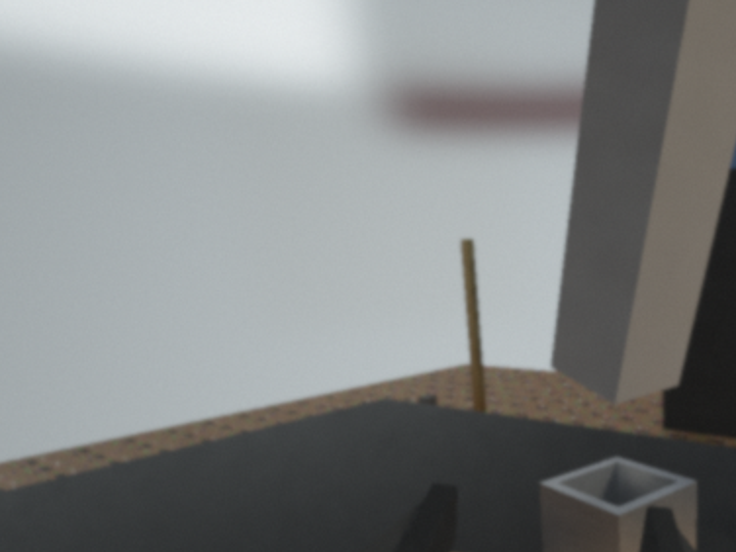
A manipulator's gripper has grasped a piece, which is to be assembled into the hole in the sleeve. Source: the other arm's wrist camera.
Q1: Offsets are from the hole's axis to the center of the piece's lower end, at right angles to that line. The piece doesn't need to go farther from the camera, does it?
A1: Yes, it does.
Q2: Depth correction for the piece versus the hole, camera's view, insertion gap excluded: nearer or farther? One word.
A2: farther
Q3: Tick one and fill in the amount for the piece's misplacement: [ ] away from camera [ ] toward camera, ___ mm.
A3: Toward camera, 4.1 mm
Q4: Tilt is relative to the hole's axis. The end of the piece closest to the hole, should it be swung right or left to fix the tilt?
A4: It should be swung right.
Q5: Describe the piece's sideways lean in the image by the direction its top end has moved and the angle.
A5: Right, 10°
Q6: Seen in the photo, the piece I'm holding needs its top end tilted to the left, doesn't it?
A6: Yes
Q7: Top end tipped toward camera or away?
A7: toward
